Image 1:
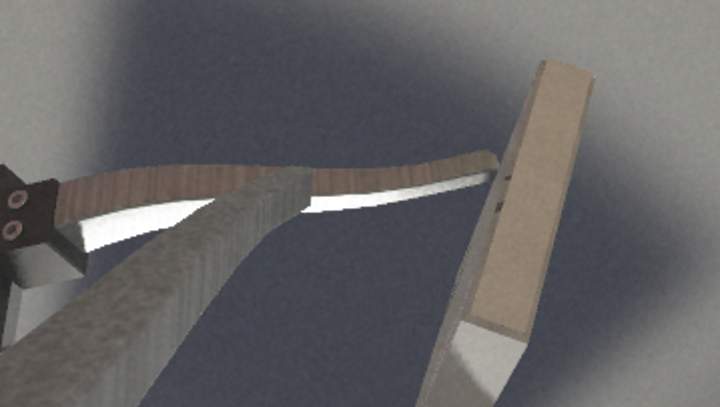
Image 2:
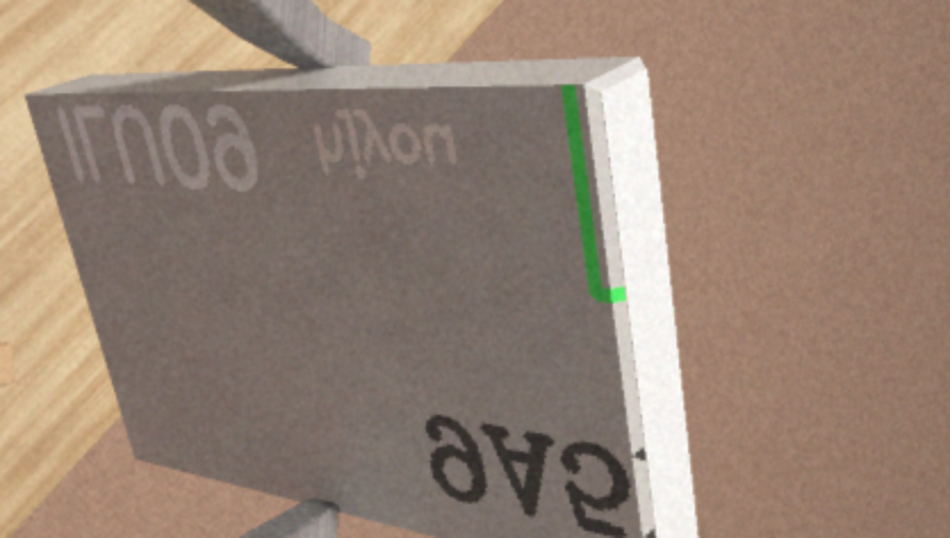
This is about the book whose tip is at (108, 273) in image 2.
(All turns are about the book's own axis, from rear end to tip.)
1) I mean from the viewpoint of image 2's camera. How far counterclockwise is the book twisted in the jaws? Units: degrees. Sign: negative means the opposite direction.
23
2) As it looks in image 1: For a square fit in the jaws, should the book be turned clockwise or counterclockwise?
counterclockwise
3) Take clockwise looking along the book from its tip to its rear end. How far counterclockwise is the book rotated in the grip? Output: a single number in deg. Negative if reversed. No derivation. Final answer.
-23
